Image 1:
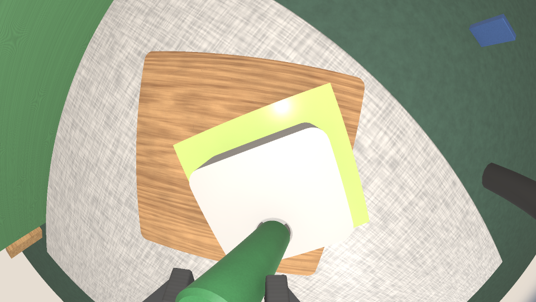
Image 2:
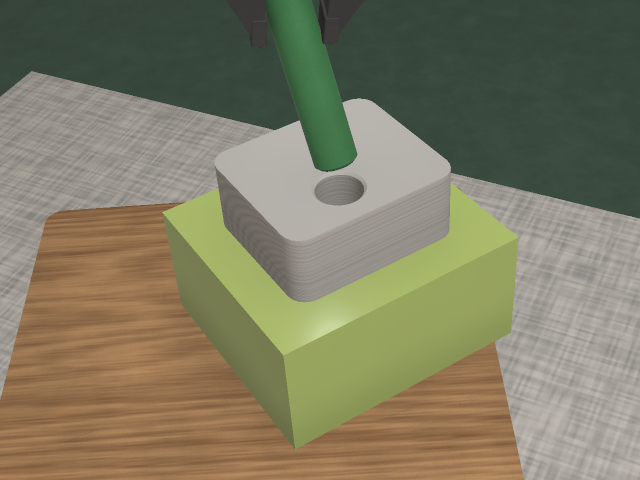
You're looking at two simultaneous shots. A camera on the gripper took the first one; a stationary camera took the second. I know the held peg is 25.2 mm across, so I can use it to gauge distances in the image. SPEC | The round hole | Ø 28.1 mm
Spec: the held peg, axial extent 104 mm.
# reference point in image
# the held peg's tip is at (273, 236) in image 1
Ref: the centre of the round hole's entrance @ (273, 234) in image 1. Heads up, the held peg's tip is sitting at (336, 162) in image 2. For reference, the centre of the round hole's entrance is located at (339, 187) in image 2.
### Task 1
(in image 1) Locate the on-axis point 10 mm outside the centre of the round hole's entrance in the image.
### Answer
(272, 241)

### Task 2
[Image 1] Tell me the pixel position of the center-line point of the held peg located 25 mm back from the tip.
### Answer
(265, 247)

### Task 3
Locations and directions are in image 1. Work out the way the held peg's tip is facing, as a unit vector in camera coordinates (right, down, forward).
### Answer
[0.23, 0.09, 0.97]

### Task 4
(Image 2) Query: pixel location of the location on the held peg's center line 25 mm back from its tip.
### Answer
(324, 122)

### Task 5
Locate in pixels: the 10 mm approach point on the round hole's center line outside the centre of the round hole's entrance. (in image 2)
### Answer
(338, 173)

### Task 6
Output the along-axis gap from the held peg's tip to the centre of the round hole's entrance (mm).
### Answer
13

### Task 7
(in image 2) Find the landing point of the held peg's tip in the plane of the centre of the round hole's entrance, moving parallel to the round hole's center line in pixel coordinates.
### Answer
(337, 180)

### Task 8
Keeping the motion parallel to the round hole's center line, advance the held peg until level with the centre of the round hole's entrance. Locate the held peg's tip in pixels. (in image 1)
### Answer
(274, 227)

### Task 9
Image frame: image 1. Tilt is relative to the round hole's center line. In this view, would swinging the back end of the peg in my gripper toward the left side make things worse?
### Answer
Yes

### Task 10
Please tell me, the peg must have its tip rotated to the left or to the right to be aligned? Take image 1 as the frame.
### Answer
To the left.

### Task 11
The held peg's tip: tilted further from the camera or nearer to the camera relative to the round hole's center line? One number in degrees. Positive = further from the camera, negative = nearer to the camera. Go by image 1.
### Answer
16

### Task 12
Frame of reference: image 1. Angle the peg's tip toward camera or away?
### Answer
toward

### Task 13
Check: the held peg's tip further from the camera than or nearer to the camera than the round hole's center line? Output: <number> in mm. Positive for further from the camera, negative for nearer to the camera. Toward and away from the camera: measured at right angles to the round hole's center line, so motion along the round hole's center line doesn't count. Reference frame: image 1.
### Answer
-7

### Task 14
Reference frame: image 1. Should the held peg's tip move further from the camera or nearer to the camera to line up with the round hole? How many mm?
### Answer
7 mm further

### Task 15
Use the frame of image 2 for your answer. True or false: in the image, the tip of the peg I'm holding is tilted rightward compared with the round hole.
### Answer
True

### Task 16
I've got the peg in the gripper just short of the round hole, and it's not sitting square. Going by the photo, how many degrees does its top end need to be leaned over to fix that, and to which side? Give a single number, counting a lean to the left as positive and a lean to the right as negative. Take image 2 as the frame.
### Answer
-12°
